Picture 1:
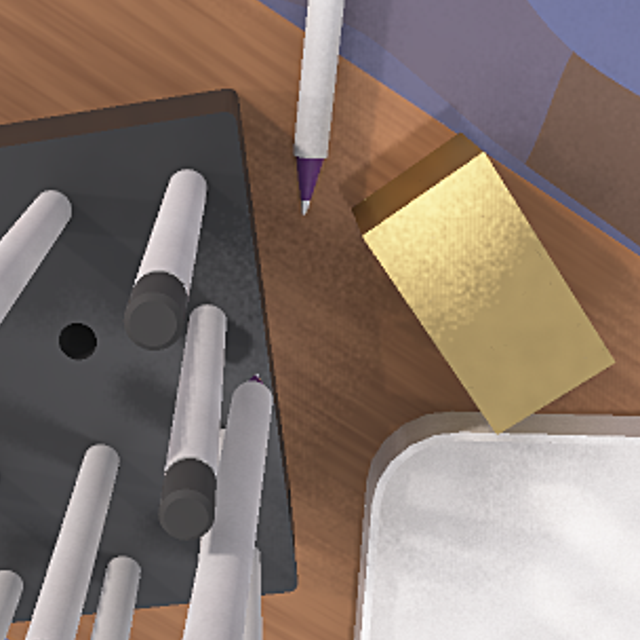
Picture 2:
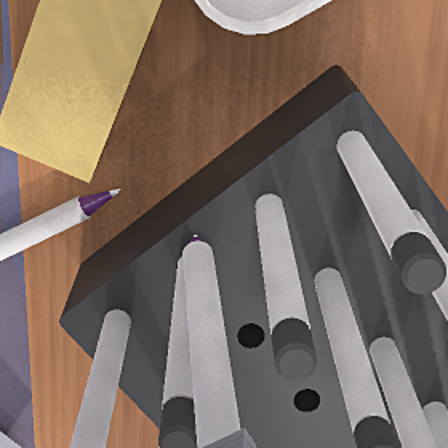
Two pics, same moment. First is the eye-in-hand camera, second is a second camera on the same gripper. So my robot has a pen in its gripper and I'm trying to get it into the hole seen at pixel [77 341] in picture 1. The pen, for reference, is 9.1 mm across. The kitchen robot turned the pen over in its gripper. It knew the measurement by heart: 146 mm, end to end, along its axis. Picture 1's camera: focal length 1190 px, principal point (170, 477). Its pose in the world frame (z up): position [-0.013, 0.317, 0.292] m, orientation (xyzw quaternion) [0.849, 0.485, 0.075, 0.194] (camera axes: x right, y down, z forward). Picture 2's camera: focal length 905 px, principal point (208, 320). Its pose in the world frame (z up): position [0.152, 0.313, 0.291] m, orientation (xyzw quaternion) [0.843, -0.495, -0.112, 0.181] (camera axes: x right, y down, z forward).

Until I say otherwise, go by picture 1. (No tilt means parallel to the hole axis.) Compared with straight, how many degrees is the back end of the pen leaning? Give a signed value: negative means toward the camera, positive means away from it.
+3°

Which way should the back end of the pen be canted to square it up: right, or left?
It should be canted right.

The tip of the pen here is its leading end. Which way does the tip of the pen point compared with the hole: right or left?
Right

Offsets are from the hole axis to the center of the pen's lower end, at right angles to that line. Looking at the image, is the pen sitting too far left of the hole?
No

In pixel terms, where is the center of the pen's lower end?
(256, 375)

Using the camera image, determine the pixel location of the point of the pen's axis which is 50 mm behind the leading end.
(241, 465)

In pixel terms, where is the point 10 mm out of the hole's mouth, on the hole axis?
(72, 354)

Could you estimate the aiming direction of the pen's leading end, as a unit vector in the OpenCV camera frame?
[0.12, -0.43, 0.89]

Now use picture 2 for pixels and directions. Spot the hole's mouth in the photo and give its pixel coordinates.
(251, 336)

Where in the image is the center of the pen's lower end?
(195, 236)

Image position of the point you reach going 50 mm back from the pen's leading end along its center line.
(203, 306)

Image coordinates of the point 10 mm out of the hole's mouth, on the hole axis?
(252, 349)

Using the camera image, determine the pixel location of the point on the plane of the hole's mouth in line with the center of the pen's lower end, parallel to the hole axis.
(196, 223)

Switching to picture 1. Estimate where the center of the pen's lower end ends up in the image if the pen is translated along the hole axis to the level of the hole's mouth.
(256, 359)

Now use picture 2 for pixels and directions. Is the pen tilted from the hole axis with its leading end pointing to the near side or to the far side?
near side

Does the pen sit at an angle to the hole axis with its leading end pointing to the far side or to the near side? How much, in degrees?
near side, 2°

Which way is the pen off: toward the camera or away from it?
Toward the camera, 40.4 mm.

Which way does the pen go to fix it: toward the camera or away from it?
Away from the camera, 40.4 mm.

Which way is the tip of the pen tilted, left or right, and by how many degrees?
Left, 4 degrees

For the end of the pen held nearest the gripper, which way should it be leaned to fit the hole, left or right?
left

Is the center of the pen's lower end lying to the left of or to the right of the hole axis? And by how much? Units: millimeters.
left, 17.4 mm

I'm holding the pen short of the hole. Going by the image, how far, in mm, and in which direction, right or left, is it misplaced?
17.4 mm, left
